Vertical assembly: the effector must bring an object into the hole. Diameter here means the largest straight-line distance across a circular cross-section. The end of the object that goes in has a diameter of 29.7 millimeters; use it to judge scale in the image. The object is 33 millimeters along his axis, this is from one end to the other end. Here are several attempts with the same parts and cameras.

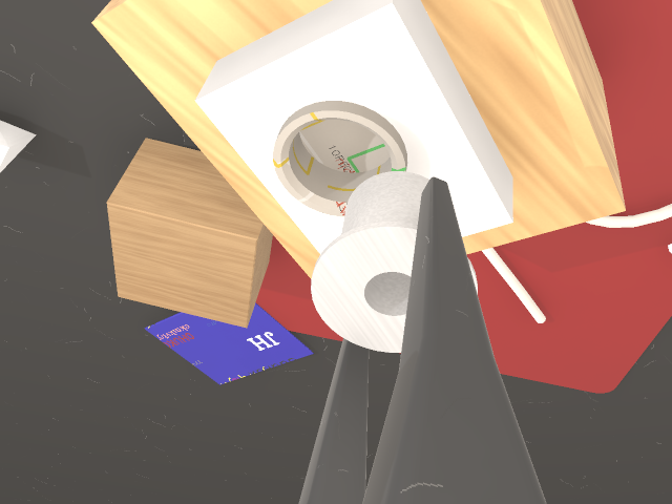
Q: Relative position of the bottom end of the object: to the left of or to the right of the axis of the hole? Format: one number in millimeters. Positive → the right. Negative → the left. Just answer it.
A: 19.8

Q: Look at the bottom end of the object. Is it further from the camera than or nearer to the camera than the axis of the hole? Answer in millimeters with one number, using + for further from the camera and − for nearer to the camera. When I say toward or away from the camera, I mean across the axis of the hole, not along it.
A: 0.2

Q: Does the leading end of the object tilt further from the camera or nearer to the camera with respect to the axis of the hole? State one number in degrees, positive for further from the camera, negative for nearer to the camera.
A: 9

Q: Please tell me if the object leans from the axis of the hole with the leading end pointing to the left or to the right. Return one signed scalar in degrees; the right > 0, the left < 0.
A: -2

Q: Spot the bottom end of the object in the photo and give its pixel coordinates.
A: (398, 217)

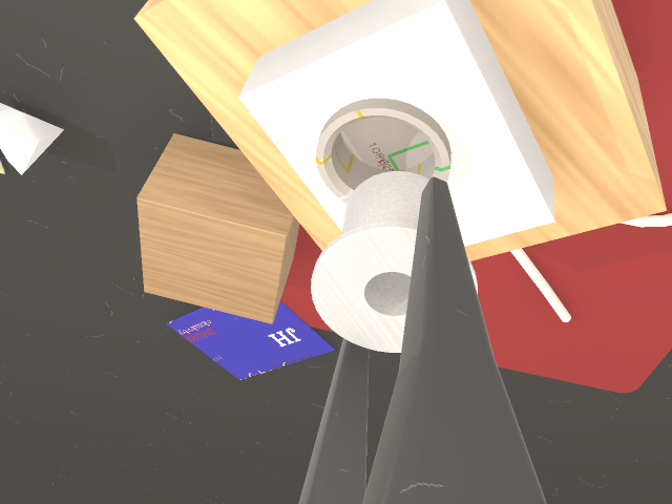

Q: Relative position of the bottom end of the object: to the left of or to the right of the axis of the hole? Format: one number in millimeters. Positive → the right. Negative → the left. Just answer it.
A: 7.5

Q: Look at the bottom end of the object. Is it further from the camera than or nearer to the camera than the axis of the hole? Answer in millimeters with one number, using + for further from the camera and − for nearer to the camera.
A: 2.8

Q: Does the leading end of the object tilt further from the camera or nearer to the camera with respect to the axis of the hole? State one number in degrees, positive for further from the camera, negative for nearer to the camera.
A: 9

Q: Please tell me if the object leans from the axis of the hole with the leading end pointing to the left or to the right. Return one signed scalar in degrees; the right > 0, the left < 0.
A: -3

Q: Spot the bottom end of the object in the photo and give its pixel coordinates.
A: (398, 217)

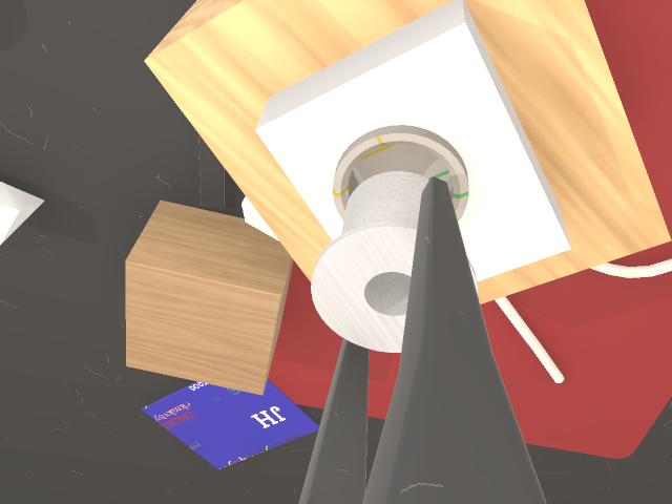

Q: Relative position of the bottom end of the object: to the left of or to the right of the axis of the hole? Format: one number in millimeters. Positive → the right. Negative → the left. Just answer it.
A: 0.0

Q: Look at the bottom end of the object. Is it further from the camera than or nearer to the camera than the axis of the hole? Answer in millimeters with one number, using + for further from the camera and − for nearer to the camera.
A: 0.0

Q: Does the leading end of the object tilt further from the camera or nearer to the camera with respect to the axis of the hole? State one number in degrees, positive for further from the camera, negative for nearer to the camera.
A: 0

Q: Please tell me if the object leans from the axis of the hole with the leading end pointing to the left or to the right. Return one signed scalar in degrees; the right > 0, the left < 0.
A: 0

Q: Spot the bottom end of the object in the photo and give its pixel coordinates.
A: (398, 217)

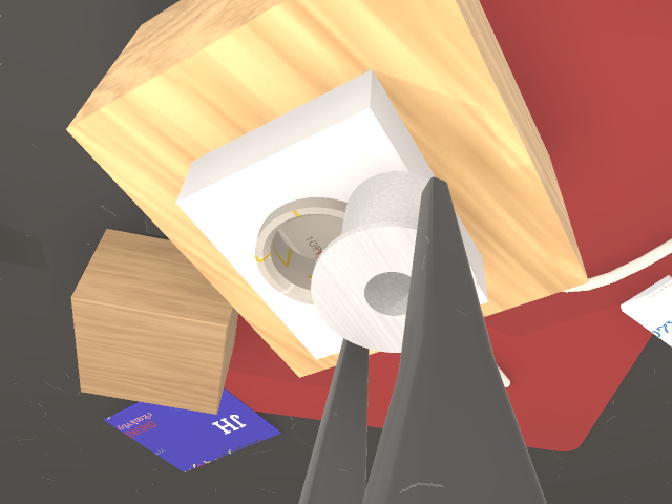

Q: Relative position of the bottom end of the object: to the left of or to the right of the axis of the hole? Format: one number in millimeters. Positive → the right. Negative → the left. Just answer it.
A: 21.8

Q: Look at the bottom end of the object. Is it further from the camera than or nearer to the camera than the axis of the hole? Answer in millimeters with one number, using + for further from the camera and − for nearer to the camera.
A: -20.4

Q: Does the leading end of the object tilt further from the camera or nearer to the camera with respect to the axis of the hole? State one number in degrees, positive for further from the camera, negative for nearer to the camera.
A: 3

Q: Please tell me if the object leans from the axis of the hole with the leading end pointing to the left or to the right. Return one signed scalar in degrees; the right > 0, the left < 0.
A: 3

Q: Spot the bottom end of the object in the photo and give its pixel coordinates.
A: (398, 217)

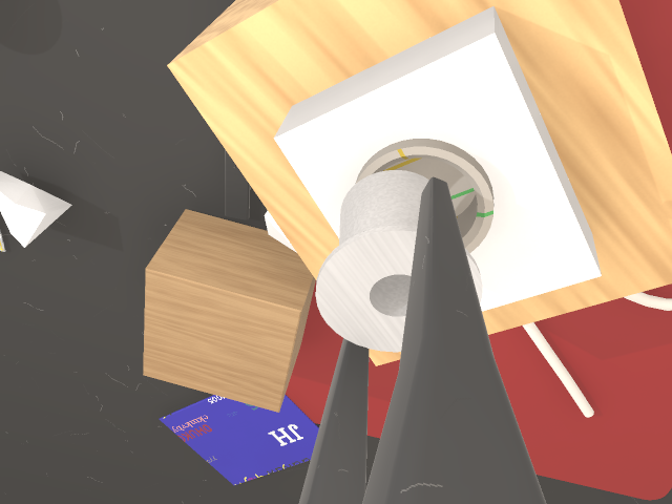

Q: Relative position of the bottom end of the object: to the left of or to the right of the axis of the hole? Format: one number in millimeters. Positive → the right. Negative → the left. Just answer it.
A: -7.3

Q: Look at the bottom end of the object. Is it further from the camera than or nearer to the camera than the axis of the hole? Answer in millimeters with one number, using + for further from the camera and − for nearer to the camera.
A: 0.9

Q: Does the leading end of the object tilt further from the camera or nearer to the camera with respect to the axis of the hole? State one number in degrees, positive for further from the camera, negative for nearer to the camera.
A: -3

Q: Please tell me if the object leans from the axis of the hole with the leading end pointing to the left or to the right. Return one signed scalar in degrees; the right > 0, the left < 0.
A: -9

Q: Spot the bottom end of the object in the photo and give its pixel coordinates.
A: (393, 214)

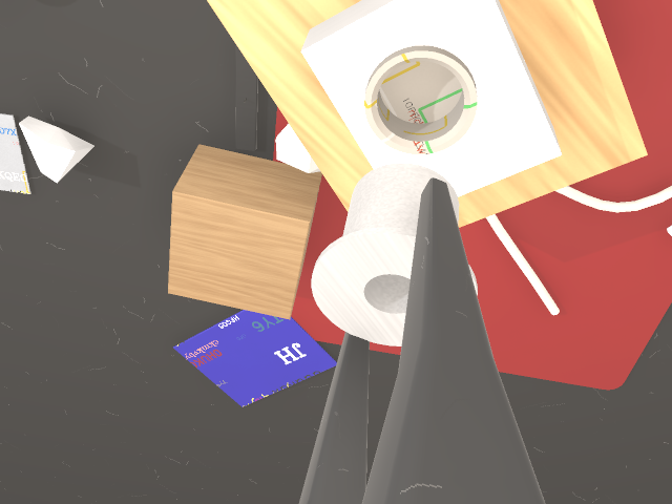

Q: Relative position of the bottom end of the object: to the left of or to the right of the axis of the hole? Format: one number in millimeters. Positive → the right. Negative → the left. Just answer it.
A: -3.5

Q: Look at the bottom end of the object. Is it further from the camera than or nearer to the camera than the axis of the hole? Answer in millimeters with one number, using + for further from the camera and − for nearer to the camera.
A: -1.4

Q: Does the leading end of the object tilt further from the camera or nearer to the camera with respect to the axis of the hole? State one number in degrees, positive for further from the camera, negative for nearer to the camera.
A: -7

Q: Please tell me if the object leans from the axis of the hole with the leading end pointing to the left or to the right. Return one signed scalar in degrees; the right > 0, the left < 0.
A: 3

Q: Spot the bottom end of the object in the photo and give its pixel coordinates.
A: (404, 206)
